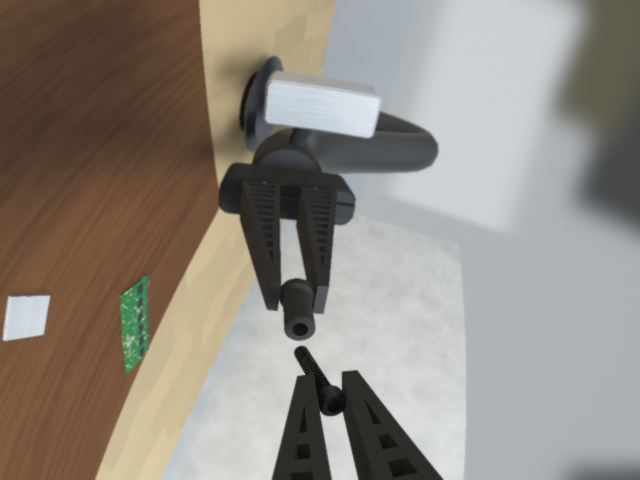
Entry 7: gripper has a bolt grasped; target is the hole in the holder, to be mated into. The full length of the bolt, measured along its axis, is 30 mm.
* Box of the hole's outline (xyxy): [291, 323, 308, 336]
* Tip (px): [300, 351]
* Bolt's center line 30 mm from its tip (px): [334, 405]
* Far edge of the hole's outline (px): [300, 336]
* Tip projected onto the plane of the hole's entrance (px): [298, 327]

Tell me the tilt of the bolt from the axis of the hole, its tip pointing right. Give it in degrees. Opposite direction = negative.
-14

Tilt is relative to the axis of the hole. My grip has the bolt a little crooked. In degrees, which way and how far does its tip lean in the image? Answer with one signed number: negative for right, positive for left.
14°

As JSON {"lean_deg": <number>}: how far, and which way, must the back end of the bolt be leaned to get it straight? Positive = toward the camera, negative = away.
{"lean_deg": -11}

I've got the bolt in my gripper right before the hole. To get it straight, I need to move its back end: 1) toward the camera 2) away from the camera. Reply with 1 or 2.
2

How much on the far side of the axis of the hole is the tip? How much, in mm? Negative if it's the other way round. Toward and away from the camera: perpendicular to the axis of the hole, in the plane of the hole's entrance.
-1
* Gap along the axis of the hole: 13 mm
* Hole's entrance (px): [300, 329]

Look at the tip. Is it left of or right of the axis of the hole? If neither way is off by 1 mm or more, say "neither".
neither
